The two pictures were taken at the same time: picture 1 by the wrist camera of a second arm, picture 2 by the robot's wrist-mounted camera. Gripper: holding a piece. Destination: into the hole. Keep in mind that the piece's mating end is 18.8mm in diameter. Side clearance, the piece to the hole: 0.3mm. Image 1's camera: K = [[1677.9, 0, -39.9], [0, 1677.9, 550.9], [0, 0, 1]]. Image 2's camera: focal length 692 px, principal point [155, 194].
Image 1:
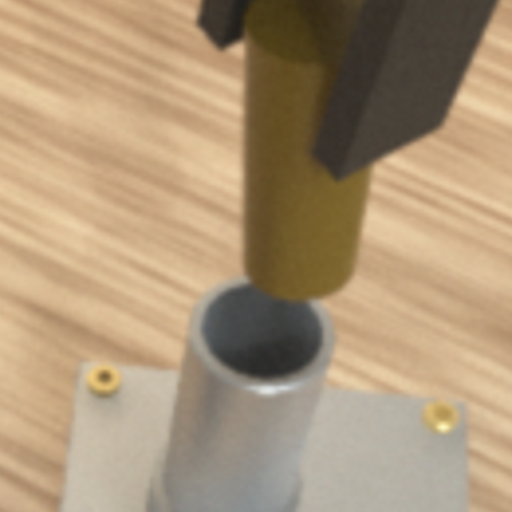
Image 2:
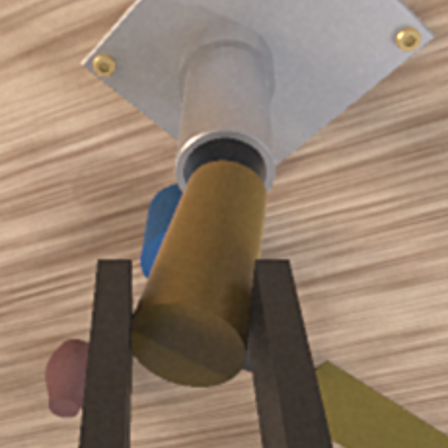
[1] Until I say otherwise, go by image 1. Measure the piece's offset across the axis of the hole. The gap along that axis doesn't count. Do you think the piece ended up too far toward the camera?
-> No

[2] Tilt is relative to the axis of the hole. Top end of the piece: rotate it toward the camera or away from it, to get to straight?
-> Toward

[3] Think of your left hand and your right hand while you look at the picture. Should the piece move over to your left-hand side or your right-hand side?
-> It should move over to the left-hand side.

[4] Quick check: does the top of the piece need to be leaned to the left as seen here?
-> No.

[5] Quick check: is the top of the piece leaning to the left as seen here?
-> Yes.

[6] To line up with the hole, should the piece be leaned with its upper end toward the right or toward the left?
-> Its upper end should be leaned toward the right.
